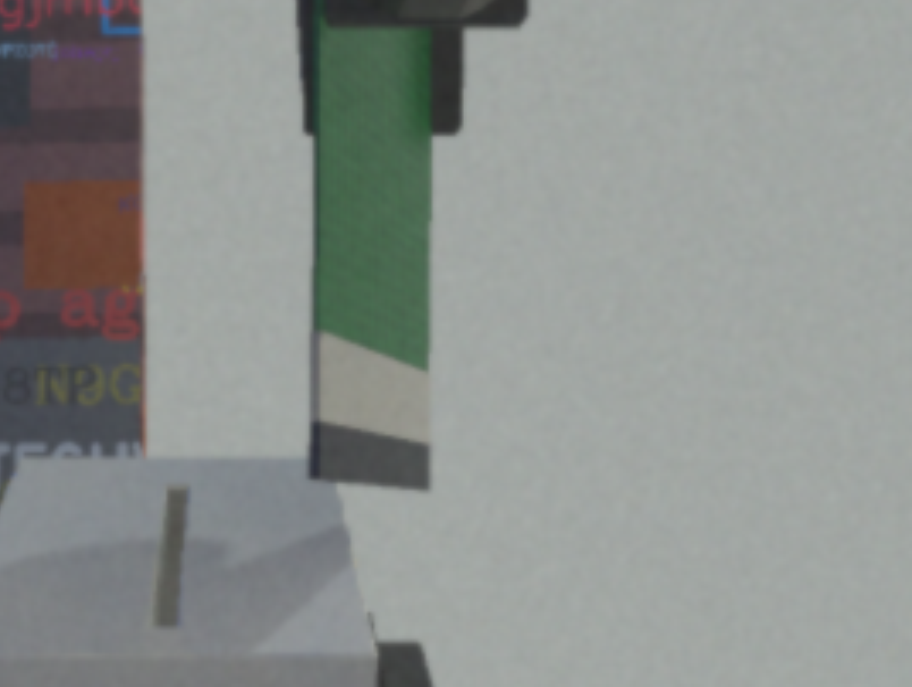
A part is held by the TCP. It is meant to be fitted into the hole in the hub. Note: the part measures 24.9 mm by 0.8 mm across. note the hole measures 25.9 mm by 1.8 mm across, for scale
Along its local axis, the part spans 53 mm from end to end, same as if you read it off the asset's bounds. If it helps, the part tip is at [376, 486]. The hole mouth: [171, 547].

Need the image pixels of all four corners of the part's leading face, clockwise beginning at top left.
[310, 480], [321, 480], [428, 490], [419, 490]

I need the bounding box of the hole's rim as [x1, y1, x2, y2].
[151, 486, 187, 625]

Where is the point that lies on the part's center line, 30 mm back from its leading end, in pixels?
[380, 88]

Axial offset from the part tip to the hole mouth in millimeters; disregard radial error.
4.7 mm

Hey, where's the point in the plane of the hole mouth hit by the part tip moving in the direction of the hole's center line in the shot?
[372, 541]

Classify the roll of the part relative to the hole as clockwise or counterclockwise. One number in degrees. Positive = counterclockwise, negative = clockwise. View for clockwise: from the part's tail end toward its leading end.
-27

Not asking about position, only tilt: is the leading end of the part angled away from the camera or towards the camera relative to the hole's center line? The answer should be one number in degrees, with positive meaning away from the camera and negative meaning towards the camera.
-24

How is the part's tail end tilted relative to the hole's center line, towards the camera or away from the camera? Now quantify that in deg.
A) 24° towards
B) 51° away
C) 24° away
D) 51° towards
C
